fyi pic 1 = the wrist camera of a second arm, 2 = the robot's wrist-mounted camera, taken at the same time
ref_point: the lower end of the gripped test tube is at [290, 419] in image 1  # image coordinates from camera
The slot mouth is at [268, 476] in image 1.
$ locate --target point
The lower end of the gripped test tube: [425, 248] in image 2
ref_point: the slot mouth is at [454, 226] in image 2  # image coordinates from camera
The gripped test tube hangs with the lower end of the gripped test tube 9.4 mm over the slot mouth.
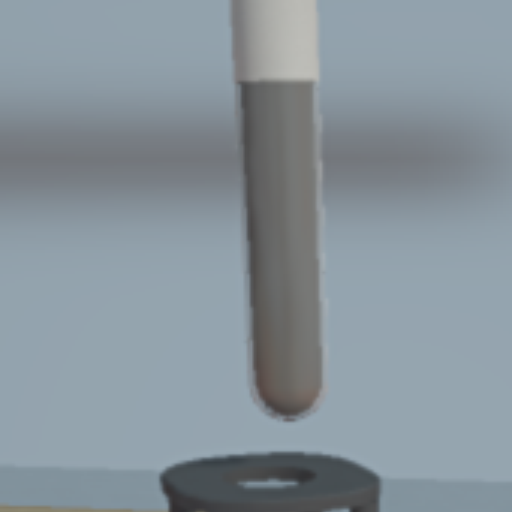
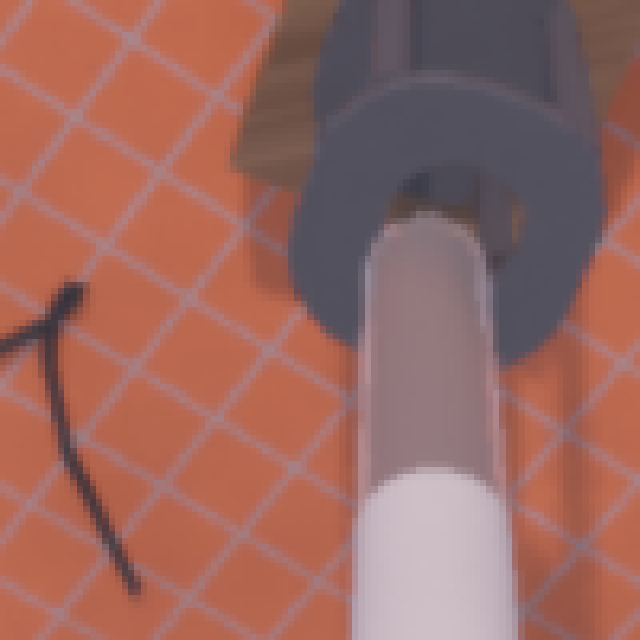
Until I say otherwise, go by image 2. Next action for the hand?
Move the gripped test tube 3 mm to the right and 2 mm further from the camera. Then push it straight in.
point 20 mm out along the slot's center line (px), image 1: [265, 357]
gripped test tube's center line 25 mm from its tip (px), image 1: [283, 268]
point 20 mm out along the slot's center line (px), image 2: [455, 309]
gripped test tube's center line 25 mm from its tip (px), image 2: [428, 363]
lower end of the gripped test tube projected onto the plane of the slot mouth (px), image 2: [426, 211]
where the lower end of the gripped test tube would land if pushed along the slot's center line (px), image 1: [291, 474]
